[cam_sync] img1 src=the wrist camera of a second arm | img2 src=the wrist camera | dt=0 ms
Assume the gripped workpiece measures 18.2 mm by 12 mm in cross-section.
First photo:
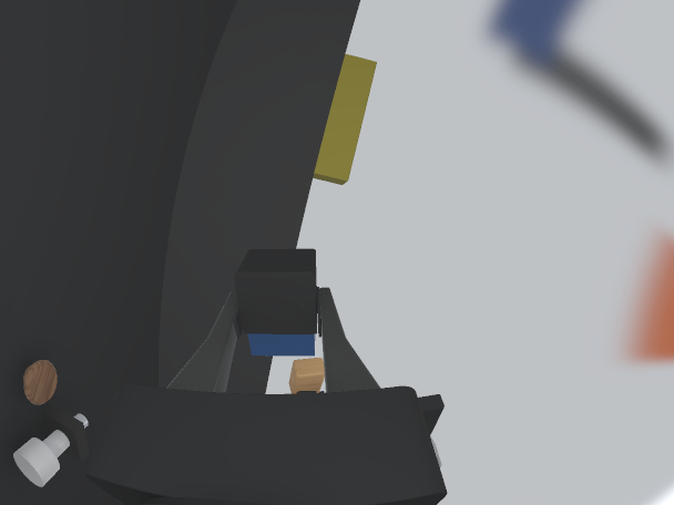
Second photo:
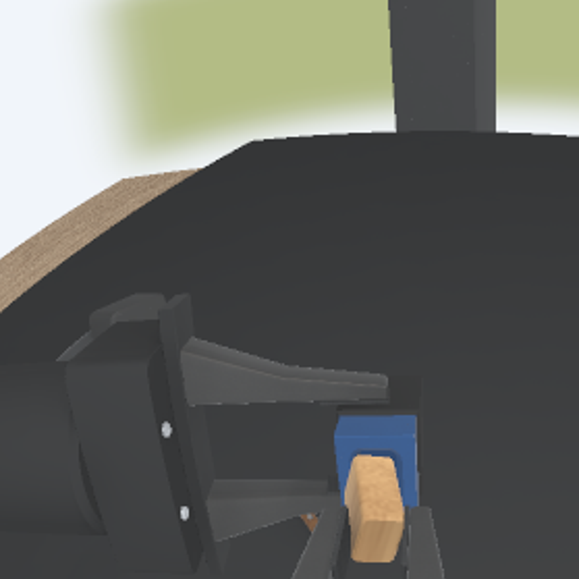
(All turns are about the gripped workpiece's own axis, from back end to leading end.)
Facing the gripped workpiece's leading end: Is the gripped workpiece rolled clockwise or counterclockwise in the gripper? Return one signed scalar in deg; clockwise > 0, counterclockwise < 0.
-17.3
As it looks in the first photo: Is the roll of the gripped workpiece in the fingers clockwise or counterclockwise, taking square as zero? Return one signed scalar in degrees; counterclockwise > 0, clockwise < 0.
17.3
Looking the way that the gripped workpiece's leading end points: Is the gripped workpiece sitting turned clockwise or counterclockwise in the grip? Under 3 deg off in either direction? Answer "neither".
clockwise
